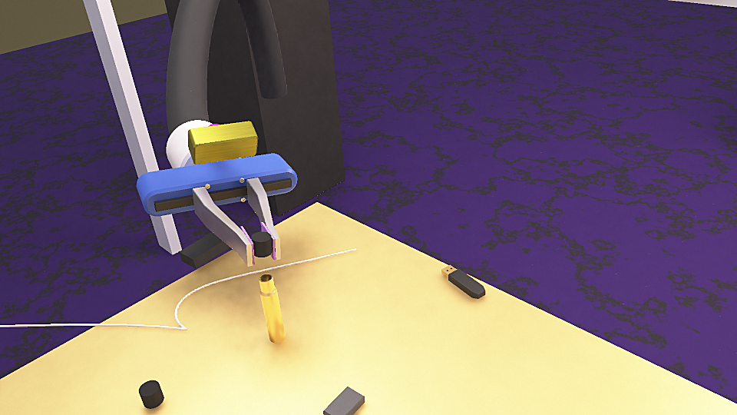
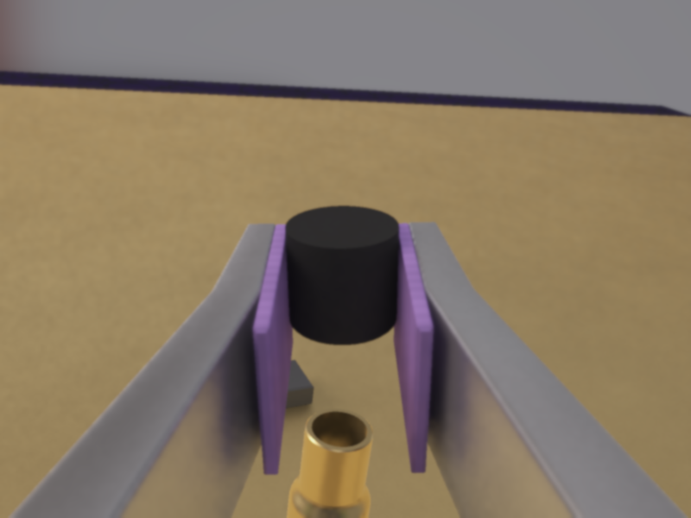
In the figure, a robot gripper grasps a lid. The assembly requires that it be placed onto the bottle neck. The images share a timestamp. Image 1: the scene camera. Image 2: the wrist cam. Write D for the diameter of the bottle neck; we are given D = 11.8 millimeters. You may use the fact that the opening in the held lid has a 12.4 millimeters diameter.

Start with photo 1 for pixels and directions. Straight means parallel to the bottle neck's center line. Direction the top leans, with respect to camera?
Away from the camera.

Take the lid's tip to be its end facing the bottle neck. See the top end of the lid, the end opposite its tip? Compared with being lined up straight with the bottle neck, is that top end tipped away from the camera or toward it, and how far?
Away from the camera, 2 degrees.

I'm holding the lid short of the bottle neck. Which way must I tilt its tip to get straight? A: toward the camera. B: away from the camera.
B

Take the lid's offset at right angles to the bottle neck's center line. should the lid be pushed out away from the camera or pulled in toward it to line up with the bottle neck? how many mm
pulled in toward the camera, 4 mm

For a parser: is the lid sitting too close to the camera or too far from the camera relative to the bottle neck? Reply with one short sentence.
It is too far from the camera.

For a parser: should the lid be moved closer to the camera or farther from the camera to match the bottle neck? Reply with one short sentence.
It should be moved closer to the camera.

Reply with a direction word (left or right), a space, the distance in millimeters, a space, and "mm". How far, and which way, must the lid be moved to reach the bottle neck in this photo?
left 1 mm

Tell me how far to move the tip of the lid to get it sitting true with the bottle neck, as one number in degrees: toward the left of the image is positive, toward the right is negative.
-7°

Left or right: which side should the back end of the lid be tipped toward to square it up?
Left

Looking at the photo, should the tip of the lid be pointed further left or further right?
It should be pointed further right.
